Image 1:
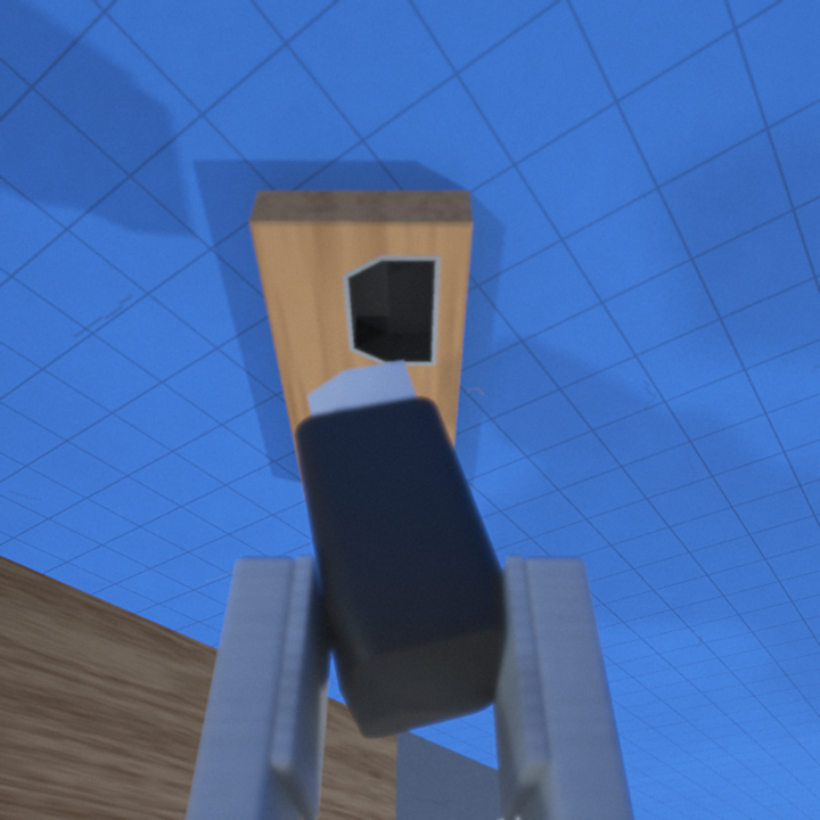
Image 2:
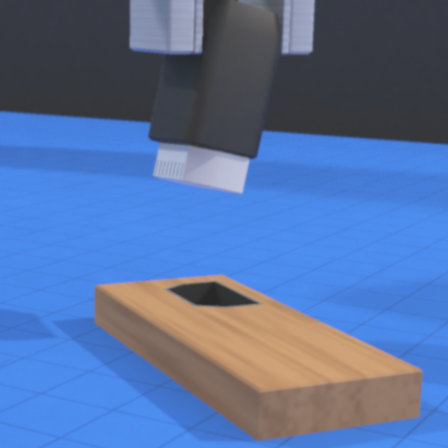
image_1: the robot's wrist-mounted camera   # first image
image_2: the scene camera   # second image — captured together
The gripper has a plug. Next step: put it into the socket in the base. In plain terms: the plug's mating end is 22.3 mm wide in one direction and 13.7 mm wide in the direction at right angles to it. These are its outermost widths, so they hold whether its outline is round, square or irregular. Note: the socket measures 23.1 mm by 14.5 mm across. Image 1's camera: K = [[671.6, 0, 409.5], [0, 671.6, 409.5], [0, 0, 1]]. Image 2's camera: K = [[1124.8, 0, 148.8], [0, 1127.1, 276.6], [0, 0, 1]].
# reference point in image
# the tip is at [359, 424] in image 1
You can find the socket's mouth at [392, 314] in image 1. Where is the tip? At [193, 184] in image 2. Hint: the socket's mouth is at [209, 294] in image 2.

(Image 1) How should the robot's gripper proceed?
Swing the plug's back end 13° left and 5° away from the camera, pivoting on its tip. Move the plug 4.4 mm right and 0.7 mm away from the camera. Then push it straight in.
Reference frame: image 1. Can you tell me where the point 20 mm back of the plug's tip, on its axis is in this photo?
[388, 532]
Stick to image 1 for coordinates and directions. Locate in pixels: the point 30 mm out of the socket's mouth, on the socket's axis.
[388, 449]
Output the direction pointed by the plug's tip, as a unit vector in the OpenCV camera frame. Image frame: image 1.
[-0.24, -0.68, 0.70]
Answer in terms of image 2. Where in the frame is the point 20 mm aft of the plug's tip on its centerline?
[211, 98]
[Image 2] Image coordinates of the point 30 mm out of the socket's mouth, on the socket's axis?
[212, 167]
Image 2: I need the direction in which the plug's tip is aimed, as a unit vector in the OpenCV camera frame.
[-0.21, 0.98, 0.06]
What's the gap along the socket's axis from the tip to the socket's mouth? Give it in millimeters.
26.1 mm
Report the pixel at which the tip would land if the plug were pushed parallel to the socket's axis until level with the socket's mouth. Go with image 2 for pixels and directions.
[190, 295]
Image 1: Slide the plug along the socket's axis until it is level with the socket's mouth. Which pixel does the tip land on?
[366, 310]
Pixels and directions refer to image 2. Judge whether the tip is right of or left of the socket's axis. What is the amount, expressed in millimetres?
4.4 mm left
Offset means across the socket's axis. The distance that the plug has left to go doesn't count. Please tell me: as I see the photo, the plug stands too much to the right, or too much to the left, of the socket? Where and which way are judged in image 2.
Too much to the left
